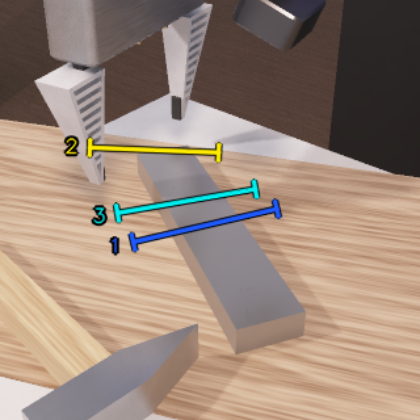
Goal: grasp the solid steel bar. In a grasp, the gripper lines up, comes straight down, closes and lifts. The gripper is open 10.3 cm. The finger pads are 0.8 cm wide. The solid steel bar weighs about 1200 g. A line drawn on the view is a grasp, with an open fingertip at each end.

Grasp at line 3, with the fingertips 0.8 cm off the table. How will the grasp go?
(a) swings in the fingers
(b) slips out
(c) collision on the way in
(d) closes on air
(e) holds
a
